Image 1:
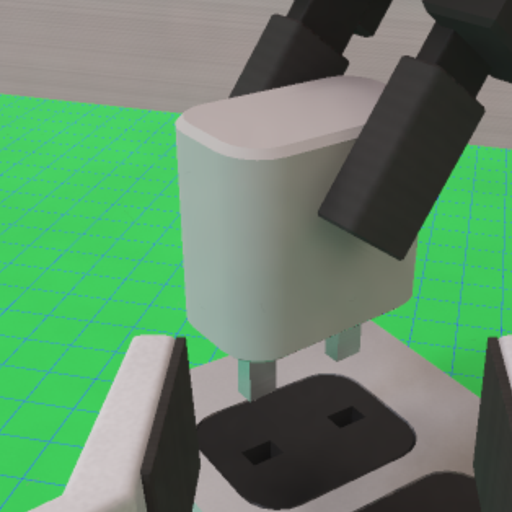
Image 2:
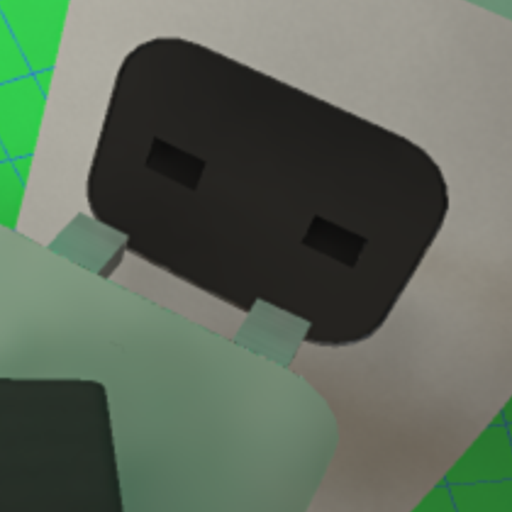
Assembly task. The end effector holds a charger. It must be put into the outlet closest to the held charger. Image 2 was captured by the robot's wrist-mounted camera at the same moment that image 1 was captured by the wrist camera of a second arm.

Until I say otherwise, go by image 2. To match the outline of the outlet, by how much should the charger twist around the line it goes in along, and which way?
Clockwise, 3°.
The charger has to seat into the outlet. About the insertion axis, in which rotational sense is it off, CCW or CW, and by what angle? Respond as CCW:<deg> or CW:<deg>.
CCW:3
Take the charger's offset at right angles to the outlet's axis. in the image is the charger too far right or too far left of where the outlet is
too far left
